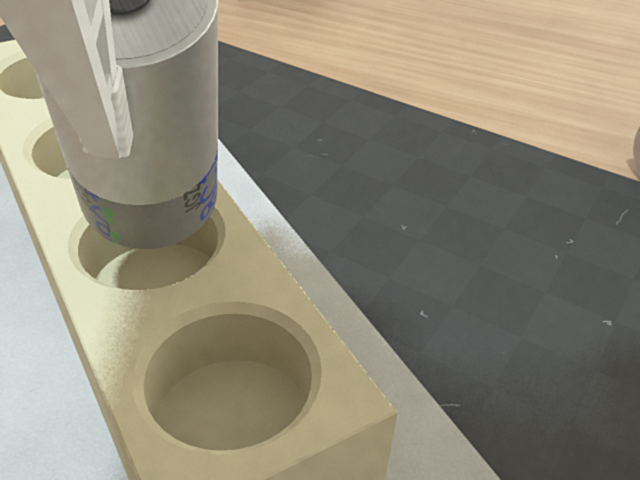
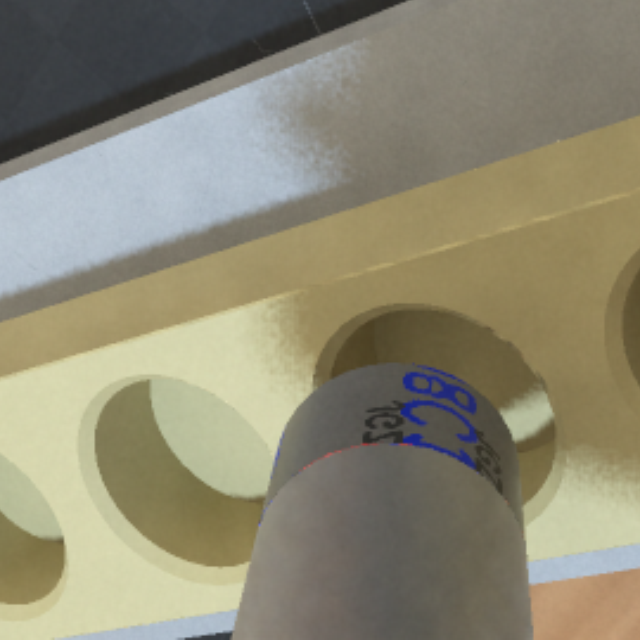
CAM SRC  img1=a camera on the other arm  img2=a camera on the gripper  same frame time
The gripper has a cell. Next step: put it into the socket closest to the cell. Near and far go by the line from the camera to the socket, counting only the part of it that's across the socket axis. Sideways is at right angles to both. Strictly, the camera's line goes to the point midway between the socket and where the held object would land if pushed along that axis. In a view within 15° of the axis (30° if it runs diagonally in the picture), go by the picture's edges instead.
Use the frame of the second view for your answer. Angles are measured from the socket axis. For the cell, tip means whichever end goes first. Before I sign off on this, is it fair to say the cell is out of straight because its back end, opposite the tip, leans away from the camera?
No
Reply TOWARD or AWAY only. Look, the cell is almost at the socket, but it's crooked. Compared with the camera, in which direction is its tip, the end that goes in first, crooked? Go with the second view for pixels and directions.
AWAY
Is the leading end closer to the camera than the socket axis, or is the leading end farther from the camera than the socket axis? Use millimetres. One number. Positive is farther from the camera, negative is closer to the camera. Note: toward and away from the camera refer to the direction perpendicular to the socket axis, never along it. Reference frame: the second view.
-2.0
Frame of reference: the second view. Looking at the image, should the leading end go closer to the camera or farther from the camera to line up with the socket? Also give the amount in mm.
farther, 2.0 mm
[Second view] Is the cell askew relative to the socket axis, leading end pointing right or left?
left
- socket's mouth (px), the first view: (147, 234)
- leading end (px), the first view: (149, 189)
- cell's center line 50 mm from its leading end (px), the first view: (125, 39)
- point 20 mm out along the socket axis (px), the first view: (136, 171)
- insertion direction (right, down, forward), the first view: [-0.03, 0.74, 0.67]
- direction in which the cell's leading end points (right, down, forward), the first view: [-0.12, 0.48, 0.87]
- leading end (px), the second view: (397, 471)
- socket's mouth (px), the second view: (434, 425)
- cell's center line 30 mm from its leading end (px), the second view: (385, 622)
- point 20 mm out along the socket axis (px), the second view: (381, 510)
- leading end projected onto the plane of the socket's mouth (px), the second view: (435, 412)
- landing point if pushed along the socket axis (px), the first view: (156, 234)
